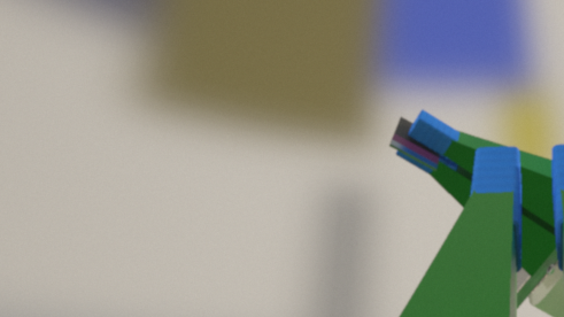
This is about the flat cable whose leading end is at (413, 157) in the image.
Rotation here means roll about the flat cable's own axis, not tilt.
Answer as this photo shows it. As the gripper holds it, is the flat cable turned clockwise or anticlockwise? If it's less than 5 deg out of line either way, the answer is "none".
none

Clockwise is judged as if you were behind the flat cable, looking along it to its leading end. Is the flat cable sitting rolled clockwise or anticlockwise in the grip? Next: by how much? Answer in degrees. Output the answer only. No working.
clockwise, 1.5 deg

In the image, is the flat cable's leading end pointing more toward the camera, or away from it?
toward

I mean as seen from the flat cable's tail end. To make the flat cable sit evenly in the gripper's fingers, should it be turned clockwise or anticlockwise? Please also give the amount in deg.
anticlockwise, 1.5 deg
